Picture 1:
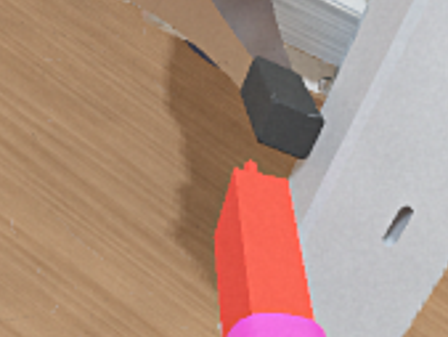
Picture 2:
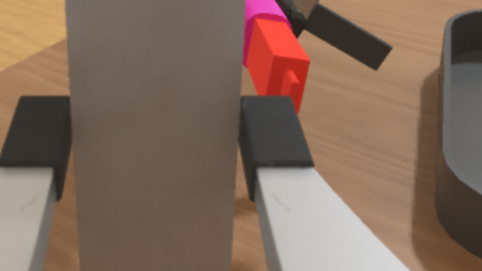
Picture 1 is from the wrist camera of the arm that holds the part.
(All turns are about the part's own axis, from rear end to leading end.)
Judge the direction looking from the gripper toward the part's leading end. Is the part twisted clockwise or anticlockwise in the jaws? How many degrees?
Clockwise, 21.5°
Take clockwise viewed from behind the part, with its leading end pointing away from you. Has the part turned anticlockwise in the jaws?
No
